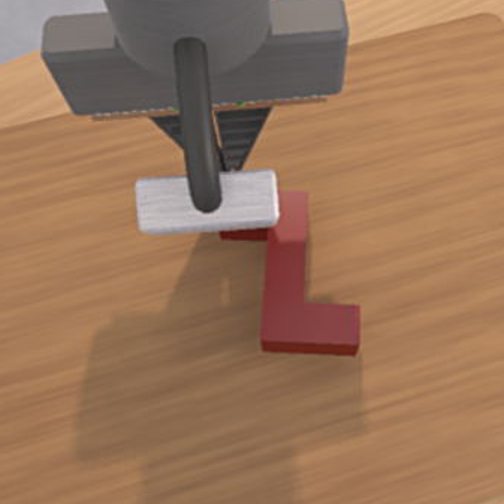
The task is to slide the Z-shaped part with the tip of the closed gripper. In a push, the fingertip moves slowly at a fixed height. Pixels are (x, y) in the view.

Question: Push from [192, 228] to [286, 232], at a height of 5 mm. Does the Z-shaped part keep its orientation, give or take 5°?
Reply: No.
